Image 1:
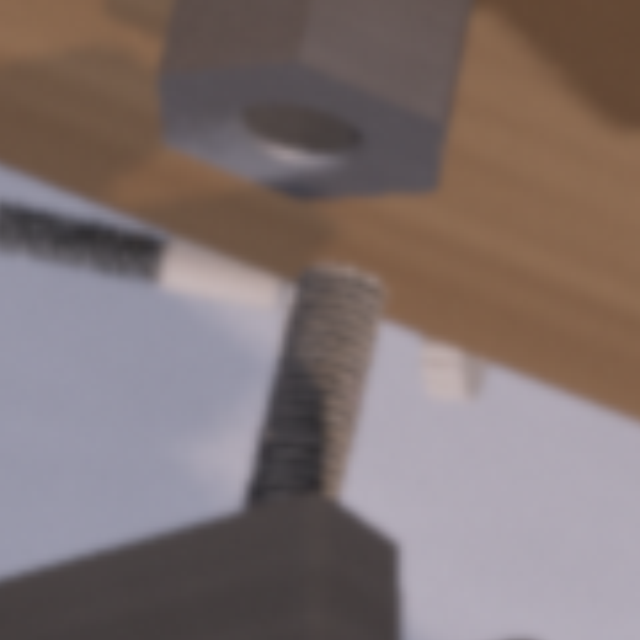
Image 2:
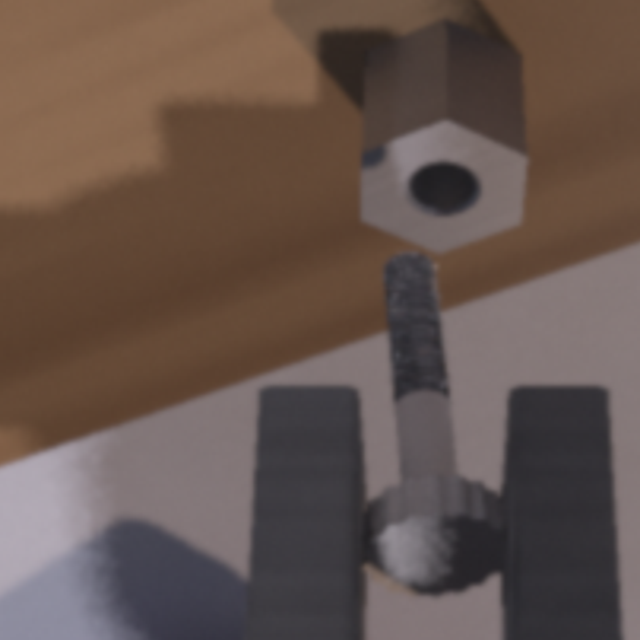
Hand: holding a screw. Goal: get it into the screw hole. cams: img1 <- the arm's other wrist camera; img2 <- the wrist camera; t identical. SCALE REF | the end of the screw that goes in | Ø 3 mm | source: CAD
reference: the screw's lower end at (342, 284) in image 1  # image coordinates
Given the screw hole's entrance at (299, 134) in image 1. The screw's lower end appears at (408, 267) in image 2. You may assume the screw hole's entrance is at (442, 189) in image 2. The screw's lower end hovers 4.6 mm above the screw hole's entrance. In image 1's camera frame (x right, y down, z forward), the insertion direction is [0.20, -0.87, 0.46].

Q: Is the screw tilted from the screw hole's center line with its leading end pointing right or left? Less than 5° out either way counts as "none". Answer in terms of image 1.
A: none
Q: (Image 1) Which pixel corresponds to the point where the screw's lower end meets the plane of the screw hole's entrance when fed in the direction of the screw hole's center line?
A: (368, 156)
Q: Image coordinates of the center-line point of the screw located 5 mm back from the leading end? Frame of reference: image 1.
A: (309, 426)
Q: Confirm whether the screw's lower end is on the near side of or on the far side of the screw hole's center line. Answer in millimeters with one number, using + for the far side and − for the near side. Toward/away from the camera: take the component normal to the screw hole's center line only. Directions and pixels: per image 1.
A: +0.6
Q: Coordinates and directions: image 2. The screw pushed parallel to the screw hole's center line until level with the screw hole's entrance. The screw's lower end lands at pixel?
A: (409, 208)
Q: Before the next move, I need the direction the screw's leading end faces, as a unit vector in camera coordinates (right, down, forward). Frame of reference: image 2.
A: [-0.08, -0.67, 0.74]
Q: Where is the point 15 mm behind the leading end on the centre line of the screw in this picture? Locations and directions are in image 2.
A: (431, 499)
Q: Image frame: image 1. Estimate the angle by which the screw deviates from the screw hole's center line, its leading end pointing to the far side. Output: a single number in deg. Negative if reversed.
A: +5
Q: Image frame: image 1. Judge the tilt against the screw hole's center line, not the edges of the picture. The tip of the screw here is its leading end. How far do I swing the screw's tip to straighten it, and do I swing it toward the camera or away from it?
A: 5°, toward the camera
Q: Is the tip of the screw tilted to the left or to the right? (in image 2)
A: The tip is tilted to the left.
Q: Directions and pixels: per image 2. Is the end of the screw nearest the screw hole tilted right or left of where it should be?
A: left
